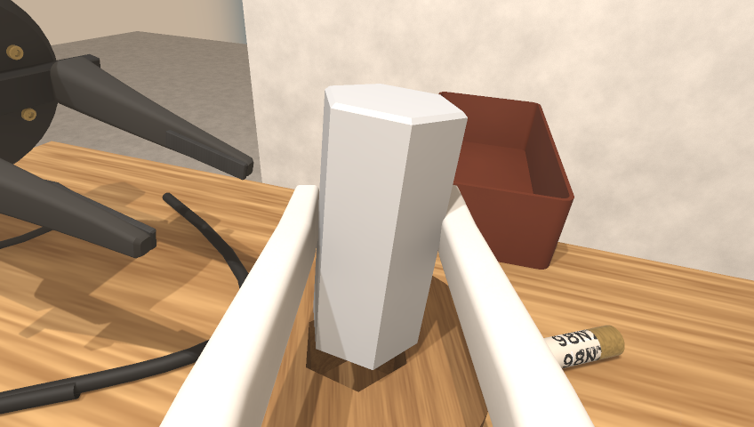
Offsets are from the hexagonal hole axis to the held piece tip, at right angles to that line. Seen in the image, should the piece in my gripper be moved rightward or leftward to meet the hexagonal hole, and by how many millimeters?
Leftward, 2.4 mm

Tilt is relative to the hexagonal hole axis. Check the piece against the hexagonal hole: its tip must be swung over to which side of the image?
Right

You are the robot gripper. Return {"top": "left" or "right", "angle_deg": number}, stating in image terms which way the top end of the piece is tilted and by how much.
{"top": "right", "angle_deg": 3}

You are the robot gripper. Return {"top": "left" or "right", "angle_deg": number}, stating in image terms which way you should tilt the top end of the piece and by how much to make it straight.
{"top": "left", "angle_deg": 3}

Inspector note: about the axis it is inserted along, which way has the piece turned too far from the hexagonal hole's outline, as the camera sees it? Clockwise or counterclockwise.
counterclockwise

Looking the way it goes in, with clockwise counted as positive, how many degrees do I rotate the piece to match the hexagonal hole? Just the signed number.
+5

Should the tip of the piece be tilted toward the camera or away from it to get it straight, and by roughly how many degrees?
Away from the camera, 4°

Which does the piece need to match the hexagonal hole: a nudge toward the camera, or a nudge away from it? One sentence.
It needs a nudge toward the camera.

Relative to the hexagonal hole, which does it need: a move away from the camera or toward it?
toward

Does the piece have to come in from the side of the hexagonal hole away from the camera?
Yes
